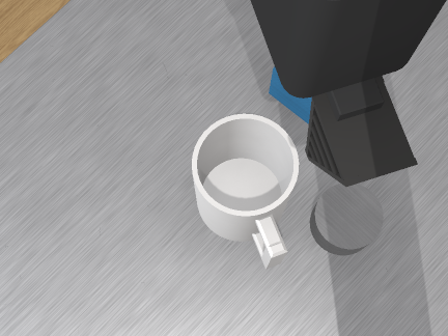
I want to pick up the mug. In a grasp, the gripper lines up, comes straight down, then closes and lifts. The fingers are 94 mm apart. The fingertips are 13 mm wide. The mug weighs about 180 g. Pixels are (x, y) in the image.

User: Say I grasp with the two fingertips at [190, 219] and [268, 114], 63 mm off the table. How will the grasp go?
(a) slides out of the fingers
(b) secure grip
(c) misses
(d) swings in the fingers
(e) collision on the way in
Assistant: b
